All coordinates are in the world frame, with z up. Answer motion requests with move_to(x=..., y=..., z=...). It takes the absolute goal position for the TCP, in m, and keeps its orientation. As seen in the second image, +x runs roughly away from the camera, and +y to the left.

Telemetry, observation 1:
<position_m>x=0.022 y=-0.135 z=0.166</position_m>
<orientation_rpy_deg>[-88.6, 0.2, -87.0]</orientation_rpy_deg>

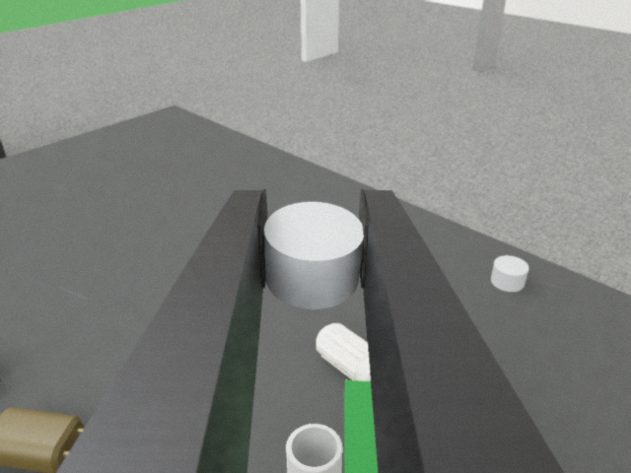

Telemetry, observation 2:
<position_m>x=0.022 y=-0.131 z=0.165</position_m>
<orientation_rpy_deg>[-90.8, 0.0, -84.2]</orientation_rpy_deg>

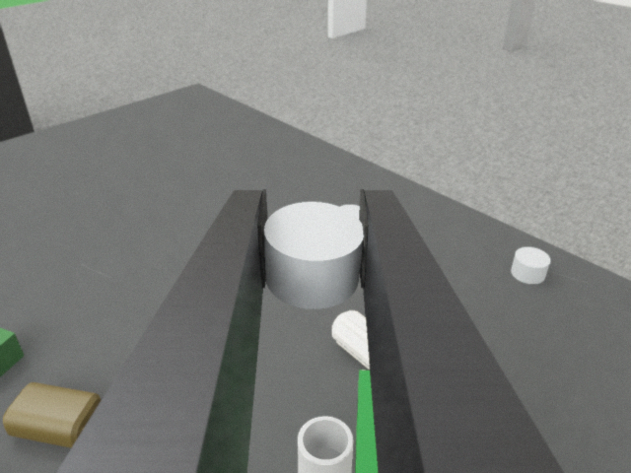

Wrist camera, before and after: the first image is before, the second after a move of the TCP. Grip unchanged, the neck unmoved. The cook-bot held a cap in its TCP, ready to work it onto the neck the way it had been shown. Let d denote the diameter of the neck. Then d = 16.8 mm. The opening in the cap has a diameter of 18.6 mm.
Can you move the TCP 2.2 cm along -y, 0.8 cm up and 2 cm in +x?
move_to(x=0.042, y=-0.153, z=0.173)

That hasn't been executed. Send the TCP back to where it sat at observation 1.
move_to(x=0.022, y=-0.135, z=0.166)

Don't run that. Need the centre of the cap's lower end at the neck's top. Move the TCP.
move_to(x=0.023, y=-0.135, z=0.101)
